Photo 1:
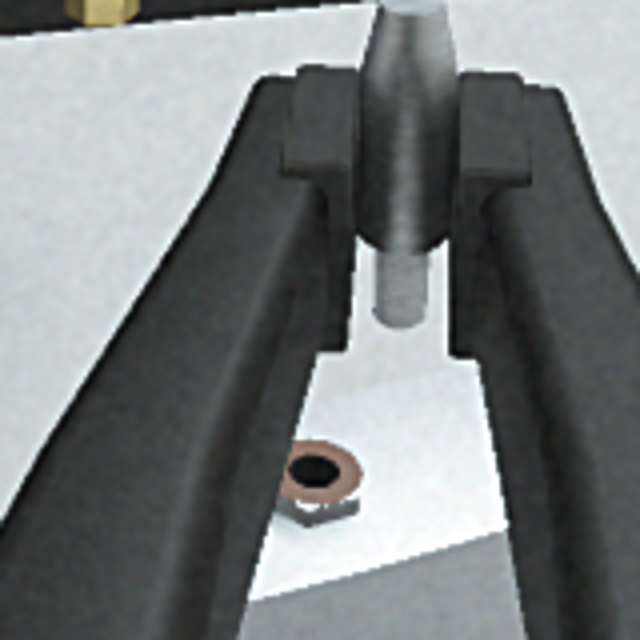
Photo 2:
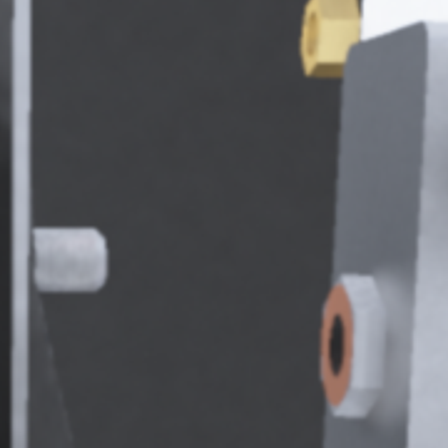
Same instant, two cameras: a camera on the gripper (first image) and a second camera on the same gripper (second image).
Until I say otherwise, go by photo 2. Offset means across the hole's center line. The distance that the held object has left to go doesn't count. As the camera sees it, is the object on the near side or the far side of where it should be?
the near side
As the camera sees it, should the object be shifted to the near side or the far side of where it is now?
the far side
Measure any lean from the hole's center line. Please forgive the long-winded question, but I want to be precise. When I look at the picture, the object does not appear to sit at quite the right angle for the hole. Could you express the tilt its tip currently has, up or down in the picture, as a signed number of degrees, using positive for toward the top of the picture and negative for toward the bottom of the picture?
+4°
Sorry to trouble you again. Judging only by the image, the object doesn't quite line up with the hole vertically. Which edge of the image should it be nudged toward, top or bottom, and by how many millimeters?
Bottom, 6.4 mm
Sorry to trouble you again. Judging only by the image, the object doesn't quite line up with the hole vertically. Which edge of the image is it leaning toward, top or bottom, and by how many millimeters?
Top, 6.4 mm
